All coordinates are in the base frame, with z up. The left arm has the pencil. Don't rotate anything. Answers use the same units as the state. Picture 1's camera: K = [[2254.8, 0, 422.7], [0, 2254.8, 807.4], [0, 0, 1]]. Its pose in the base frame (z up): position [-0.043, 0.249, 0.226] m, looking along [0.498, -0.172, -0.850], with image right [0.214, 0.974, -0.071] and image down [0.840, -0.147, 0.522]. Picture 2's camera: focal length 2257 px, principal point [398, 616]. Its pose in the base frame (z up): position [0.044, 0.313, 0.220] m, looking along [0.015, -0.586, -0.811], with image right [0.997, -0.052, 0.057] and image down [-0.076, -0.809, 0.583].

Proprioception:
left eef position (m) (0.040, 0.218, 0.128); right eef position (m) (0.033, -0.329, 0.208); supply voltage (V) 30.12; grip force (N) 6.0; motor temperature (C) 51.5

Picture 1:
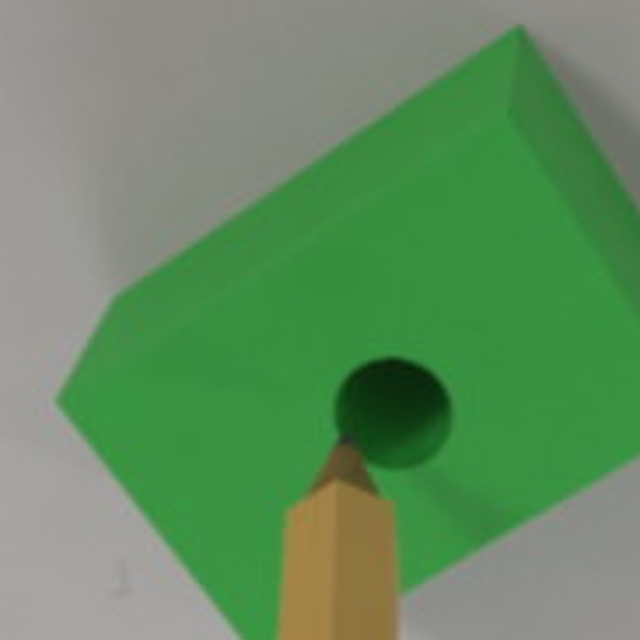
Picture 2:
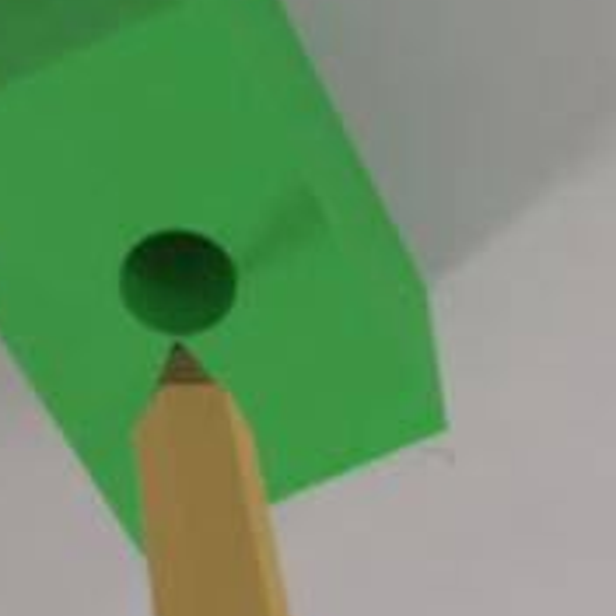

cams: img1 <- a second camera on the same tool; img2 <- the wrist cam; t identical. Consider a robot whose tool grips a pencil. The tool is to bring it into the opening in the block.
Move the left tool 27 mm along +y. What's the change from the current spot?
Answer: (0.000, 0.027, 0.000)

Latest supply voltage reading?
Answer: 30.12 V

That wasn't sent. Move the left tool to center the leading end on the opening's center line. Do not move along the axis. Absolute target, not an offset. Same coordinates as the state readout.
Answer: (0.040, 0.222, 0.128)
